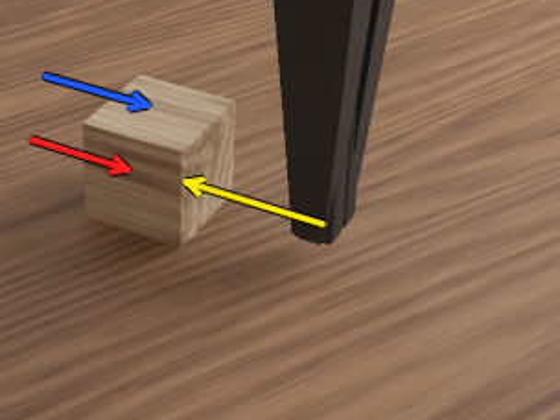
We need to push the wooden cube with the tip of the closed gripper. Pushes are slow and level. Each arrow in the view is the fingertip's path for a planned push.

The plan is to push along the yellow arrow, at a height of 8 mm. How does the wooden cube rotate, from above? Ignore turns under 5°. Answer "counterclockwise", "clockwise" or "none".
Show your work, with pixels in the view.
The push goes from (322, 224) to (186, 182).
In the view, it goes mostly left.
The center of mass is at (159, 159). Projected to the push's height, it's at (160, 174).
The push's line passes through the center of mass.
Pushing left, through the center of mass, slides it with almost no turn.
Answer: none
